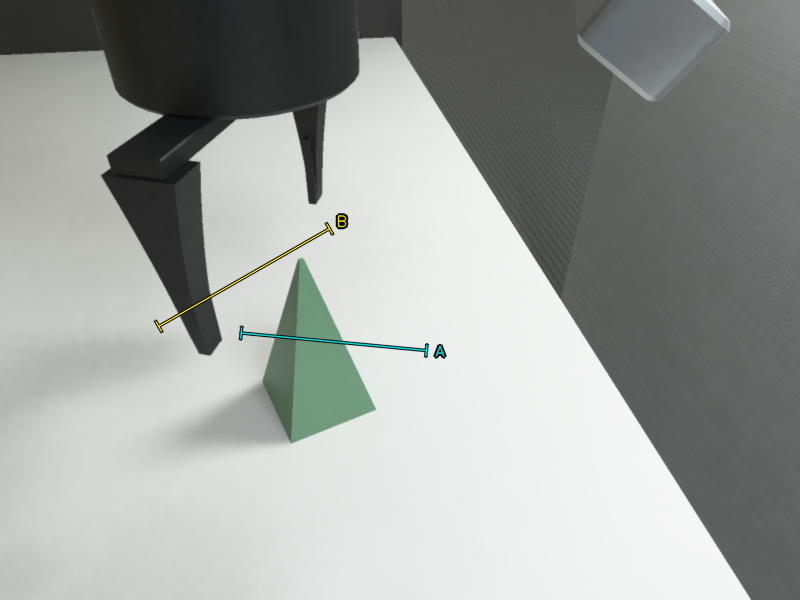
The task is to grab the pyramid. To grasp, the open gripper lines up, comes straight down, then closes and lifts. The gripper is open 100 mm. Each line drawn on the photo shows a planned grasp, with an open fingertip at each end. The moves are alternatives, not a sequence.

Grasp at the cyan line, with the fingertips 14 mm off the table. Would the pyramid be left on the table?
Yes.

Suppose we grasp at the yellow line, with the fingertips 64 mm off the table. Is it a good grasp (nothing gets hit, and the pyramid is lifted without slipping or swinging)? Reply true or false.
false

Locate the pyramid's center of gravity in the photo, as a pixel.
[314, 364]
